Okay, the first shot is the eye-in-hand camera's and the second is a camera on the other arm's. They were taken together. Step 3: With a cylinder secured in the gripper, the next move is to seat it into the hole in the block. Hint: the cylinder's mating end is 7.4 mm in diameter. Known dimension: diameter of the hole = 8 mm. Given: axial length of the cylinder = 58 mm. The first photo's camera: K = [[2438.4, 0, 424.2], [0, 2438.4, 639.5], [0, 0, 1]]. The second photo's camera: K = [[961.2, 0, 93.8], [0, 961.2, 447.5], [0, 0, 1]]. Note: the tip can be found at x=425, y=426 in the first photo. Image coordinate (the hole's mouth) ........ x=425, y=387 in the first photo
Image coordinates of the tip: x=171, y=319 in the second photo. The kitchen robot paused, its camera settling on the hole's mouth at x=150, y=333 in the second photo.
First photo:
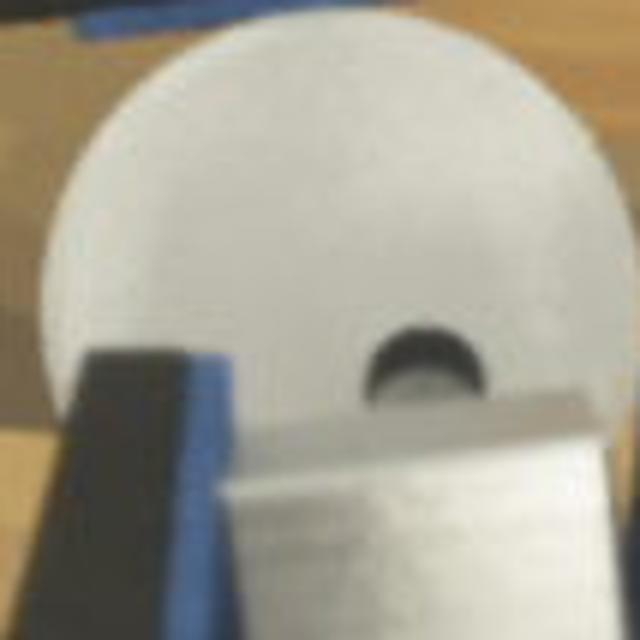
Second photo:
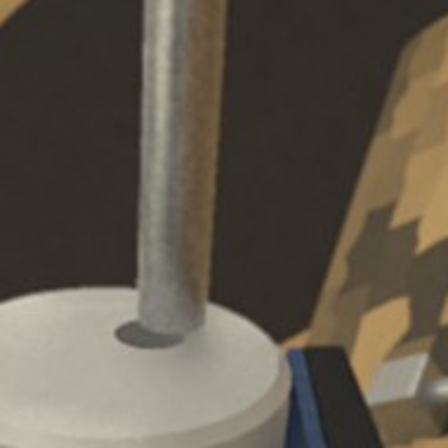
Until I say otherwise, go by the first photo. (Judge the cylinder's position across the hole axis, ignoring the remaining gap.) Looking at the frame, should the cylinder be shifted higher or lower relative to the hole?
Higher

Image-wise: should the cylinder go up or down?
Up

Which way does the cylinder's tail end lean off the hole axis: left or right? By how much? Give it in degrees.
0.0°
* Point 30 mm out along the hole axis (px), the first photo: x=429, y=471
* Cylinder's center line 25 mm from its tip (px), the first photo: x=429, y=501
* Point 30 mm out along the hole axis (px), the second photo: x=160, y=37
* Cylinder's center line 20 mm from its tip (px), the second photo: x=180, y=129
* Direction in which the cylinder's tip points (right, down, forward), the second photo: [0.00, 0.86, 0.52]
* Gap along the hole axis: 2 mm
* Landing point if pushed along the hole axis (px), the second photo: x=170, y=334
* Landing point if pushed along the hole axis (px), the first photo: x=425, y=422
